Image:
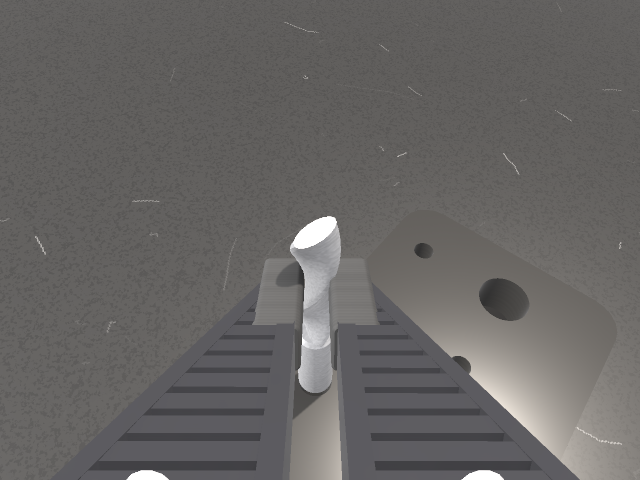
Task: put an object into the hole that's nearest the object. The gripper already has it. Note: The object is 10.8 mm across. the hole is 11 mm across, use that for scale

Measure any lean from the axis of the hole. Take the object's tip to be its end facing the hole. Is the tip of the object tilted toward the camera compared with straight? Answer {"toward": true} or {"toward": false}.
{"toward": false}
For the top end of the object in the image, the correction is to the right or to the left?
right
